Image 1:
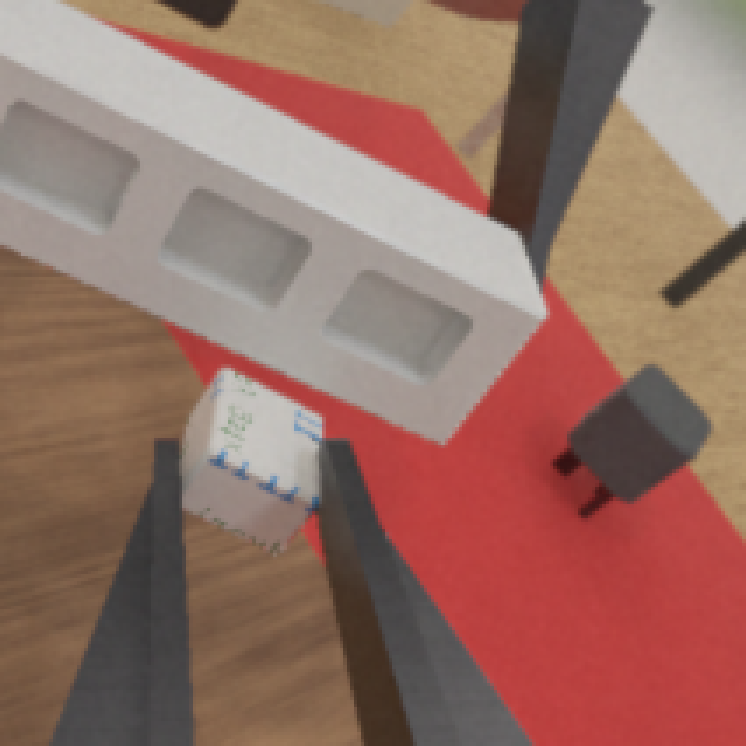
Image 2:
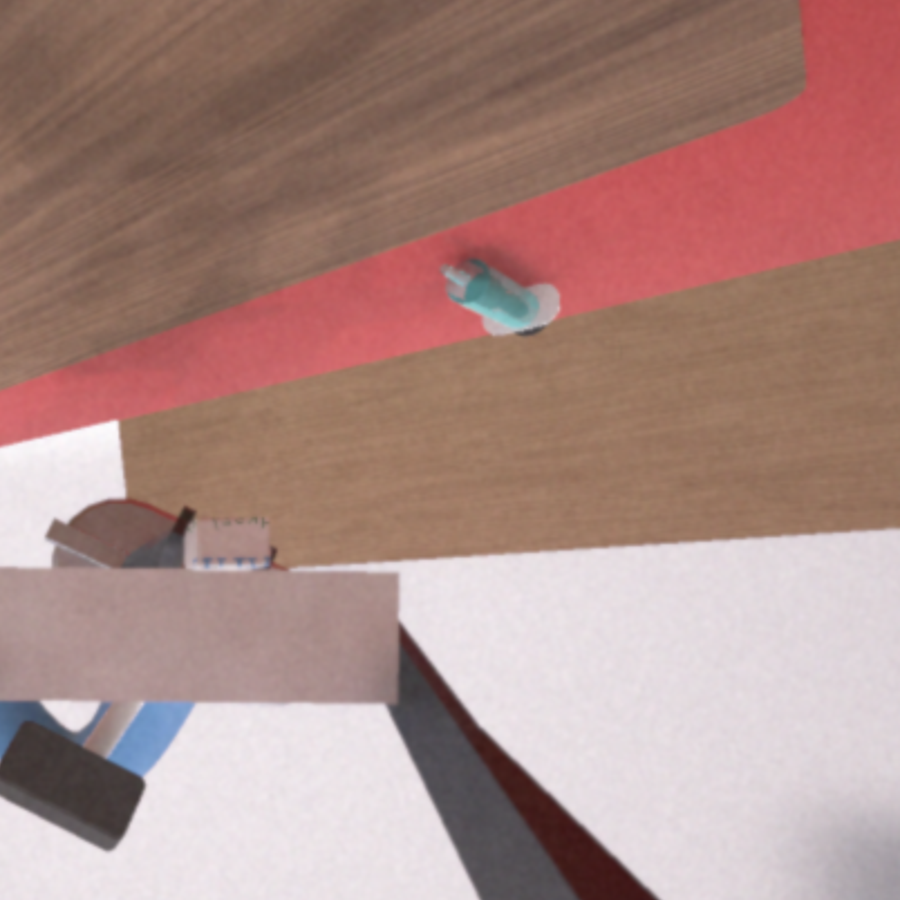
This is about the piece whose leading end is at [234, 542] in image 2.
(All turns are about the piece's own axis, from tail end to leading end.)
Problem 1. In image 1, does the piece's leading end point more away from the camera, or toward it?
Away

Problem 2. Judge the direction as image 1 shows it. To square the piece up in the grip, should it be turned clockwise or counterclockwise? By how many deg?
27° counterclockwise

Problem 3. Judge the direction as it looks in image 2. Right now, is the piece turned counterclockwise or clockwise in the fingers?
Counterclockwise
